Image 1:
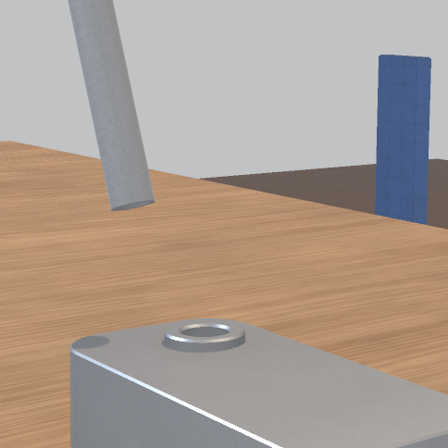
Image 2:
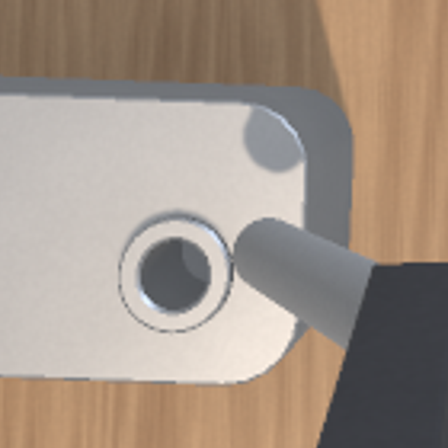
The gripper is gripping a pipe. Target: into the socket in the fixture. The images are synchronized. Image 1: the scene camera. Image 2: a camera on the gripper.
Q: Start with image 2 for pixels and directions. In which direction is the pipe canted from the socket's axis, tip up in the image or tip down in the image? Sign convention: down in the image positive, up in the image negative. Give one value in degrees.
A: 1
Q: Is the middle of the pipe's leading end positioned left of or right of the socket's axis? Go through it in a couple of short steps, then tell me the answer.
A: Tip at (267,253), socket at (173,275)
Gap along the axis ≈ 20.0 mm
Pushed straight in, it lands at (295,231)
Its miss has a component of 121.3 px right
Scale that way ≈ 8.36 px/mm
Offset = 121.3 / 8.36 = 14.5 mm
So: right
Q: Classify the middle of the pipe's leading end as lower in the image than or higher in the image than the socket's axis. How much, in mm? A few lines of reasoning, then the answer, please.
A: Tip at (267,253), socket at (173,275)
Gap along the axis ≈ 20.0 mm
Pushed straight in, it lands at (295,231)
Its miss has a component of 44.1 px up in the image
Scale that way ≈ 8.57 px/mm
Offset = 44.1 / 8.57 = 5.1 mm
So: 5.1 mm higher
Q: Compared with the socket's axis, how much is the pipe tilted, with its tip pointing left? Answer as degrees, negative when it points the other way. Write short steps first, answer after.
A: Tip at (267,253)
30 mm back along its center line: (326,285)
If it were straight, that would be at (211,295)
The difference has a component of 110.7 px right
At about 10.74 px/mm, that's 110.7 / 10.74 = 10.3 mm
Its back end leans asin(10.3 / 30) = 20° that way, so its tip points left
So: 20
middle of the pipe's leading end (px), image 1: (133,205)
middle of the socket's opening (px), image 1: (205,330)
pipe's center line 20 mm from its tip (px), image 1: (110,94)
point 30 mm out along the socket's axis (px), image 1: (206,155)
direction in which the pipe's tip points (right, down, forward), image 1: [0.23, 0.97, -0.10]
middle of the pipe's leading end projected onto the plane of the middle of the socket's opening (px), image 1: (133,318)
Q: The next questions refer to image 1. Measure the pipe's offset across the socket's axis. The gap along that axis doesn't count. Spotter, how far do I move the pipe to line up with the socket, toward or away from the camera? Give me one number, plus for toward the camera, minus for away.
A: +9.5 mm
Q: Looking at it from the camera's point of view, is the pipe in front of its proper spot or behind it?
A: behind
